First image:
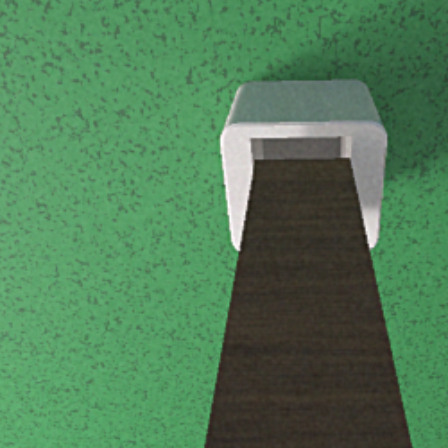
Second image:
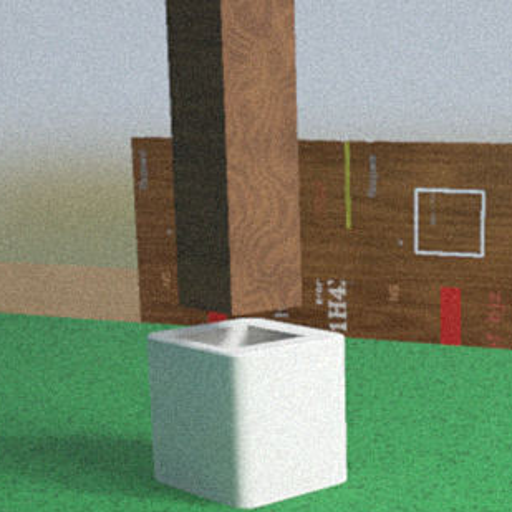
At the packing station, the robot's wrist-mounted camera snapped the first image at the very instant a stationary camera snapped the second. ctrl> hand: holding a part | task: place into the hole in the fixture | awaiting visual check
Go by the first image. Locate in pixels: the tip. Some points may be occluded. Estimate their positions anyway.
(303, 202)

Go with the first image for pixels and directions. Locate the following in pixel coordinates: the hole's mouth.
(302, 185)

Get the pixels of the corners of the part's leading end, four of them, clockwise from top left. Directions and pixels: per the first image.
(254, 159), (350, 157), (346, 240), (261, 242)

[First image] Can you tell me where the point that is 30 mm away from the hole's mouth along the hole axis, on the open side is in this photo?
(302, 219)

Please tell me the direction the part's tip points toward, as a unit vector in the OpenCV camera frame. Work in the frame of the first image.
[-0.01, -0.61, 0.79]

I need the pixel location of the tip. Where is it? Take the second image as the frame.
(240, 305)

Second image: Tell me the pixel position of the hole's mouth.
(238, 336)

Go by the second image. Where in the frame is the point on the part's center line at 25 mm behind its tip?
(238, 244)

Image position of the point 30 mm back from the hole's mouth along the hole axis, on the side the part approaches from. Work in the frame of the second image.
(236, 263)

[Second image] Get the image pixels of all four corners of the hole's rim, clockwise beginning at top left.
(170, 336), (247, 324), (307, 336), (229, 349)

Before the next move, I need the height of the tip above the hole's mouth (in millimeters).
12 mm

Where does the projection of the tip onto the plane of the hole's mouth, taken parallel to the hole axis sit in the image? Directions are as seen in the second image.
(241, 335)

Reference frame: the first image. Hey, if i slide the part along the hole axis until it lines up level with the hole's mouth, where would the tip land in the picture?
(303, 188)

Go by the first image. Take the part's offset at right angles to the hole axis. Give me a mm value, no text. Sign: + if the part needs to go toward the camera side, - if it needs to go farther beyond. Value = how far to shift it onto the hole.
2

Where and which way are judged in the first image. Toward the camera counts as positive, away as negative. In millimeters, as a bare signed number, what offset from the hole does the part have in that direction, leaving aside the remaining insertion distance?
-2

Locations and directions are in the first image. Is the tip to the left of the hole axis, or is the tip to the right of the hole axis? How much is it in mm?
0 mm

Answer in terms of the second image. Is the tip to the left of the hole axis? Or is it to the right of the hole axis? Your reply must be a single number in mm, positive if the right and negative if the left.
1

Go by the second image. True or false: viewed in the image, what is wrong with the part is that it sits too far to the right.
True
